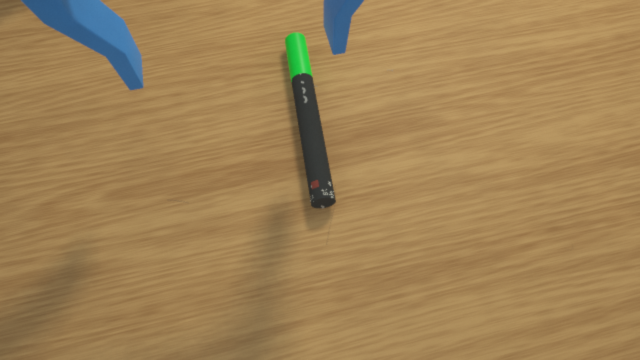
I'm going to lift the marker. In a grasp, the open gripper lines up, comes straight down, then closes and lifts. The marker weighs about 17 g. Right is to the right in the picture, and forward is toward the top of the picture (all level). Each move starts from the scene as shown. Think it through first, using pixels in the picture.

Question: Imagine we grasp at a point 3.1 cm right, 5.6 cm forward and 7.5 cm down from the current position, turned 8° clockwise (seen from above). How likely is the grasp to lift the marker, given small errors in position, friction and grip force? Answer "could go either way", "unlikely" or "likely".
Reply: Open fingertips: (232, 72) and (367, 64)
Their height above the table: 0.6 cm
Way in: clear.
The fingers overlap it by 1.1 cm from their tips.
Width at the pads: 1.7 cm
Once gripped, the pads press on it head-on.
Weight: about 17 g
Center of mass: (307, 113), 4.3 cm horizontally from the middle of where it's gripped
The pads can hold that.
Answer: likely

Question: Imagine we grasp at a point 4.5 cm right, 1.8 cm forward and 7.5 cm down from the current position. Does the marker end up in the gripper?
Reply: Open fingertips: (247, 122) and (386, 96)
Their height above the table: 0.6 cm
Way in: clear.
The fingers overlap it by 1.1 cm from their tips.
Width at the pads: 1.5 cm
Once gripped, the pads press on it head-on.
Weight: about 17 g
Center of mass: (307, 113), 0.3 cm horizontally from the middle of where it's gripped
The pads can hold that.
Answer: Yes
